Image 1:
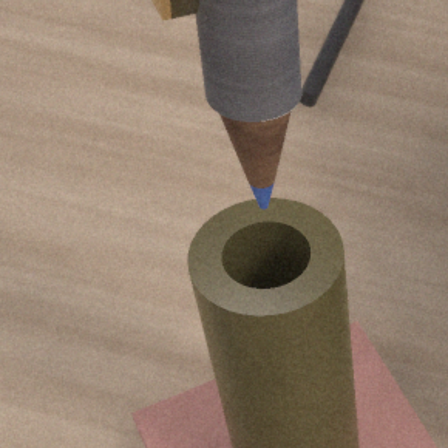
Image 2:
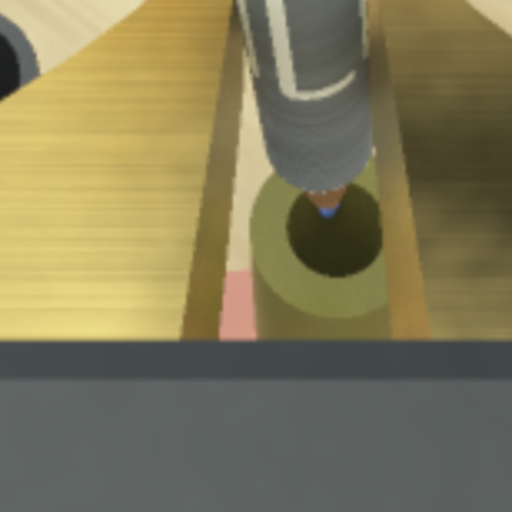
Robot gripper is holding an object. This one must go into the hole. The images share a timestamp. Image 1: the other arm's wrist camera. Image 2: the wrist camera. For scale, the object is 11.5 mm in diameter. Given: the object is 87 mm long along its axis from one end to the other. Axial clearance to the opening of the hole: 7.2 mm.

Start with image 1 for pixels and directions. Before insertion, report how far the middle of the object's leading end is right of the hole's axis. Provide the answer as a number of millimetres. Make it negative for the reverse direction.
0.7

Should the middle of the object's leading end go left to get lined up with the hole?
Yes

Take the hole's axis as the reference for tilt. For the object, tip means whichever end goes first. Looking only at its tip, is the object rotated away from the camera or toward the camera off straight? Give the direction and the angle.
Toward the camera, 6°

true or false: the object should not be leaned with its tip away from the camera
false

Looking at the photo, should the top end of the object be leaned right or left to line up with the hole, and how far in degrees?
Left, 3°

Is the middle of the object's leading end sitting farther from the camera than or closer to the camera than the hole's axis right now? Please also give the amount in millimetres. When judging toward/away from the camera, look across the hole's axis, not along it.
Farther, 2.1 mm

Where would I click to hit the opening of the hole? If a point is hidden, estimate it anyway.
(266, 254)

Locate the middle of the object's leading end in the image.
(263, 206)

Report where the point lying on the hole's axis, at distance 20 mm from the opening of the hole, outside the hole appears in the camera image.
(249, 146)

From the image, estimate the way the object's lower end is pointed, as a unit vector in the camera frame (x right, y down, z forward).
[-0.07, 0.66, 0.75]

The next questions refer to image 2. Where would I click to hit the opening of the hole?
(336, 226)

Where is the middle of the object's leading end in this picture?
(328, 211)

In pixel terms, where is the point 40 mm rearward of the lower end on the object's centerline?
(304, 19)

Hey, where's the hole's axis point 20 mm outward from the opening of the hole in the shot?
(339, 132)

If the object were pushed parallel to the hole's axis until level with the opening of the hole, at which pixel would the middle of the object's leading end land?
(327, 242)

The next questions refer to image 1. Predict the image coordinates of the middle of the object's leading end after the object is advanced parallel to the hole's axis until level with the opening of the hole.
(269, 242)
